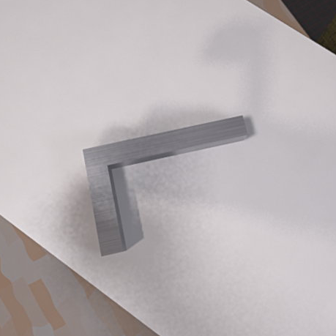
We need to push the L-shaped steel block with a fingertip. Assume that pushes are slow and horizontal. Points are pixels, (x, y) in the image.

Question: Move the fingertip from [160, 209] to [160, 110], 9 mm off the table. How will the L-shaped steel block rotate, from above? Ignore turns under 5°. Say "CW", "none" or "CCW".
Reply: CCW
